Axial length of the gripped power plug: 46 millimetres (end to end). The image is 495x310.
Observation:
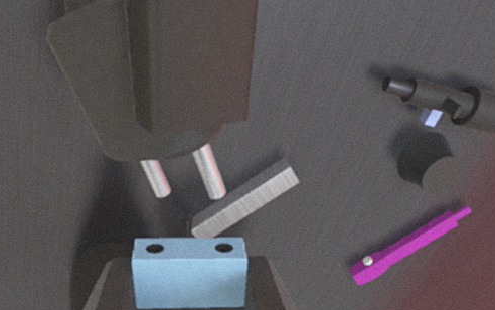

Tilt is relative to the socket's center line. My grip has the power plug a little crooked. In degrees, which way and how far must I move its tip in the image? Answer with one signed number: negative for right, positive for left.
20°

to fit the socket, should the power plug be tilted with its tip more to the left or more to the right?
left

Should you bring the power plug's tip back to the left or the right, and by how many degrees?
The left, 20°

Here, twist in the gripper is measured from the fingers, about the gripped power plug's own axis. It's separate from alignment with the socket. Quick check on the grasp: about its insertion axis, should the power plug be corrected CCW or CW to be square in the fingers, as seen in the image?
CW

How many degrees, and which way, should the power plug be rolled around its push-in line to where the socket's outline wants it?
37° counterclockwise.

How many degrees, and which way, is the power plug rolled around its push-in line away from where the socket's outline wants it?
37° clockwise.

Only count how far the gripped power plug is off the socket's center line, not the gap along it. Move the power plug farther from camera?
No
